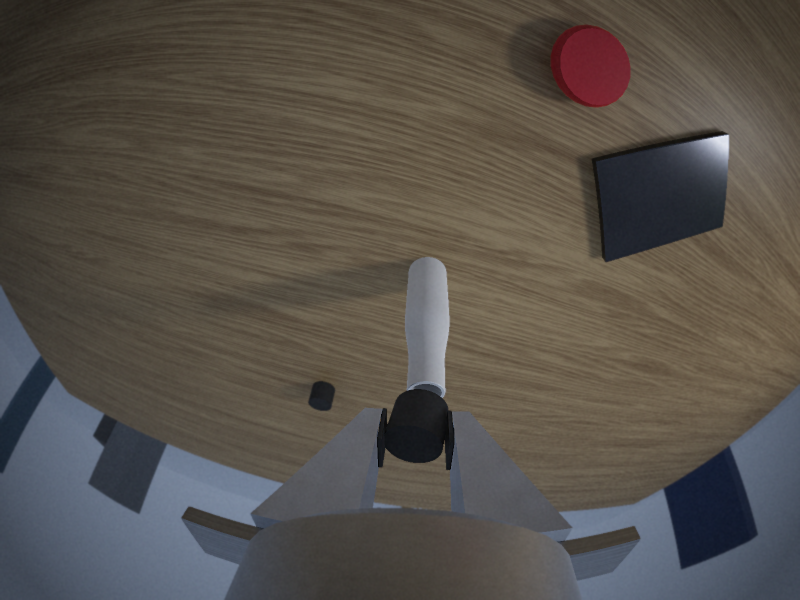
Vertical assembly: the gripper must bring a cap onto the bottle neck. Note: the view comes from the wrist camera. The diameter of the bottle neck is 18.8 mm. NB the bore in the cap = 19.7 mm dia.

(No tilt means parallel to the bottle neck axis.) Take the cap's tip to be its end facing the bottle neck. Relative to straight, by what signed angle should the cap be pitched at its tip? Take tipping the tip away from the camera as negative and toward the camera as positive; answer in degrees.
+13°
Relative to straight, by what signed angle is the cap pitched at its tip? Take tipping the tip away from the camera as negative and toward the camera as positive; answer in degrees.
-13°
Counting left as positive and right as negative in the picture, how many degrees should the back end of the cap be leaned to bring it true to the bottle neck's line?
-8°
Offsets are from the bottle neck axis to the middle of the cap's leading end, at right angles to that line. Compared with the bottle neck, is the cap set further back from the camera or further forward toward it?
Further forward
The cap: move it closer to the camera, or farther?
Farther
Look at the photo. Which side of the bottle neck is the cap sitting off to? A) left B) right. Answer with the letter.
A
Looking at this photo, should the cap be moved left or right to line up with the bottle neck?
It should be moved right.
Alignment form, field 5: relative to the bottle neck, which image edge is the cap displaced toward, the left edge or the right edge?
Left edge
